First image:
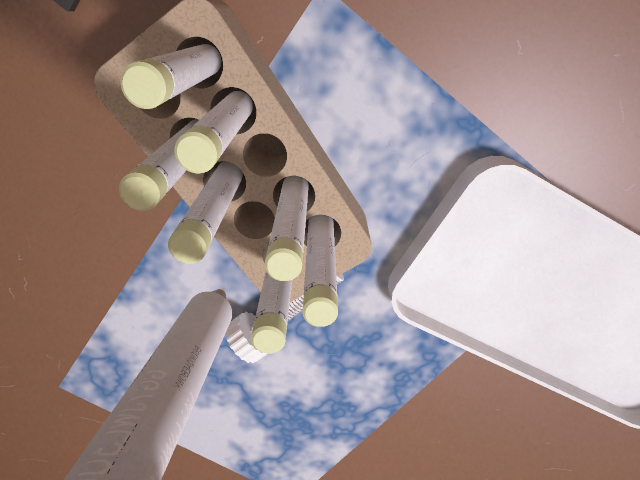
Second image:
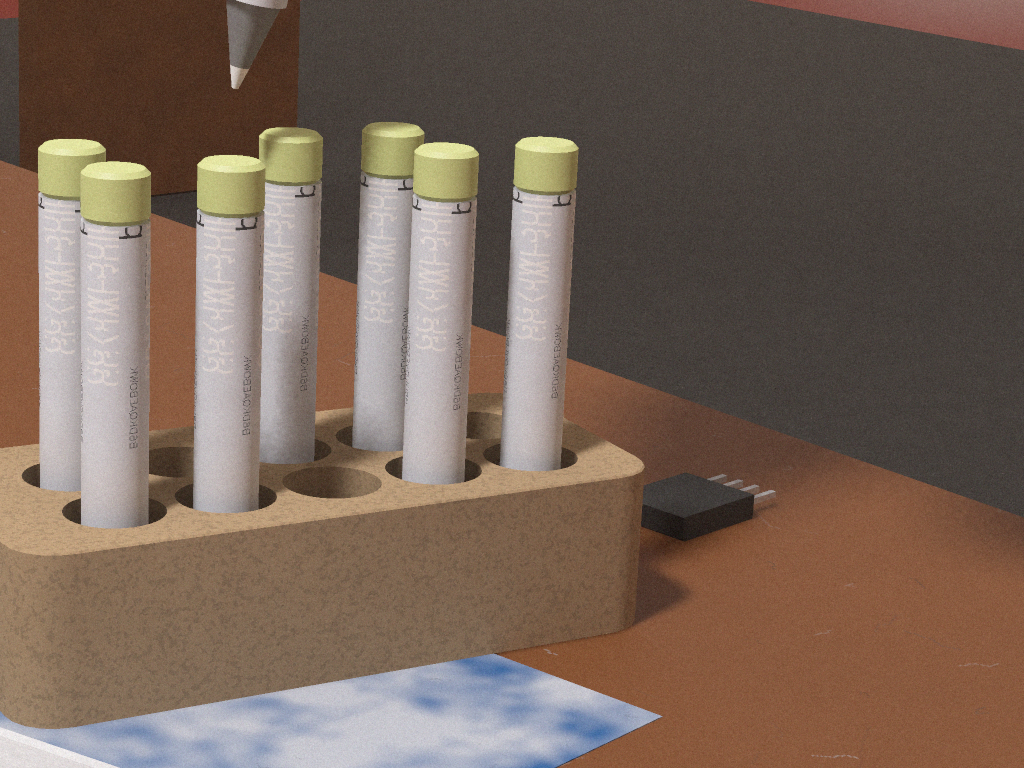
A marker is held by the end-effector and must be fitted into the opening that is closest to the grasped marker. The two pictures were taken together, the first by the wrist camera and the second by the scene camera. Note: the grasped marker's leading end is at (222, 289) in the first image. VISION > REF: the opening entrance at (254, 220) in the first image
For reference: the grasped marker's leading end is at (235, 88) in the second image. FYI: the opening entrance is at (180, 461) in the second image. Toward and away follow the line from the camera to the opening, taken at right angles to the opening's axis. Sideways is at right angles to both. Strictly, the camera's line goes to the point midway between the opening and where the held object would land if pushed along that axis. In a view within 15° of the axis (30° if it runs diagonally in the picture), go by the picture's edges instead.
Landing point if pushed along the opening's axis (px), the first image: (254, 201)
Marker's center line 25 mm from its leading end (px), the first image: (203, 323)
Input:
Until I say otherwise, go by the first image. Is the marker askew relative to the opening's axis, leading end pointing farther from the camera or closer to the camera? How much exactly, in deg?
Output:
10° farther
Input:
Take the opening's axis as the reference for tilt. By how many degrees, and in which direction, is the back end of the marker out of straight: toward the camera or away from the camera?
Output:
10°, toward the camera
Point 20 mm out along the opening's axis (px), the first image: (248, 238)
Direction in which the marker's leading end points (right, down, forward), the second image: [-0.24, 0.93, 0.28]
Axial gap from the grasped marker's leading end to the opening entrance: 77.5 mm
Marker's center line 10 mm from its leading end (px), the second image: (245, 38)
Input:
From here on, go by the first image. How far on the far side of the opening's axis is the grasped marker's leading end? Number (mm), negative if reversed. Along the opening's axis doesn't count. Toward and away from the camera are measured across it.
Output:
-9.5
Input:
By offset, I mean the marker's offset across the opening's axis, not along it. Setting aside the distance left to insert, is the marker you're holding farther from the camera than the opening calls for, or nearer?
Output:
Nearer
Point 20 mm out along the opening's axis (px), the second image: (181, 367)
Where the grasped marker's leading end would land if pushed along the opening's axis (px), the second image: (228, 465)
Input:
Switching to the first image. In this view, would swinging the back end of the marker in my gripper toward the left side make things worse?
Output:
Yes
